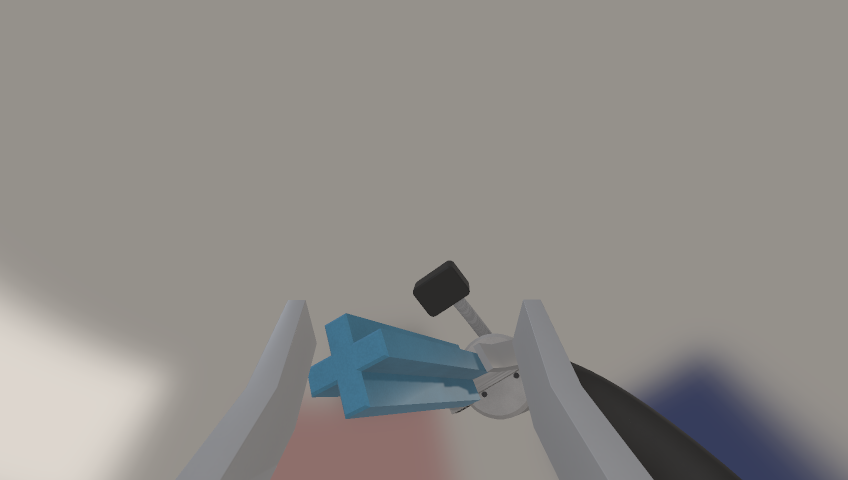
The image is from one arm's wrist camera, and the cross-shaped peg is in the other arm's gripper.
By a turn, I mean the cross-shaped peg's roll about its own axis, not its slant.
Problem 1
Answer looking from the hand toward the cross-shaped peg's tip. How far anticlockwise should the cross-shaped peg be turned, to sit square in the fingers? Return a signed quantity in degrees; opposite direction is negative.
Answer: -5
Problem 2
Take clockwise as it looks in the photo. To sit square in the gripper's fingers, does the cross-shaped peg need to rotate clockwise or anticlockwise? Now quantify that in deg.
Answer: 5° anticlockwise
